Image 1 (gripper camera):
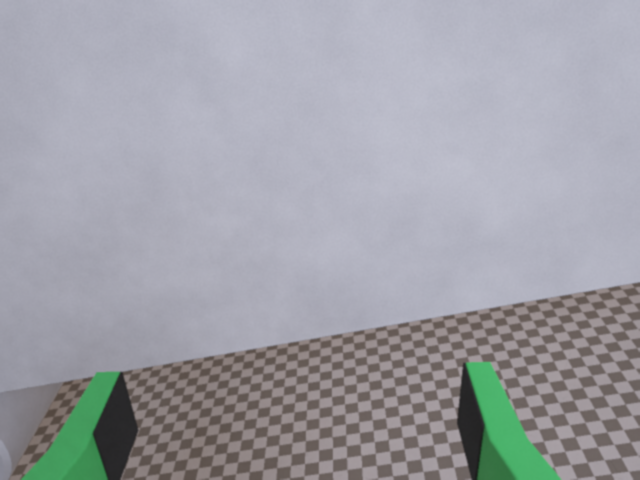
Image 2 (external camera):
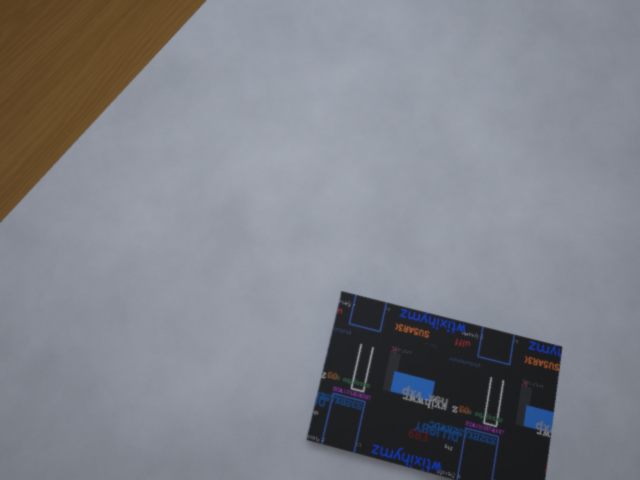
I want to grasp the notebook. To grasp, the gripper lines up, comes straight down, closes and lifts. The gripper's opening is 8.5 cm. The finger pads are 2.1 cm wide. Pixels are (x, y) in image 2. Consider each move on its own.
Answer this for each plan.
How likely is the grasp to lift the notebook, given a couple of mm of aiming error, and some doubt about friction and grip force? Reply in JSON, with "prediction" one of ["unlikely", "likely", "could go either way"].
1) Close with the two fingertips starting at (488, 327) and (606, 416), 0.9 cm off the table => {"prediction": "unlikely"}
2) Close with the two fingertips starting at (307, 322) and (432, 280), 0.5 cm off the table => {"prediction": "unlikely"}
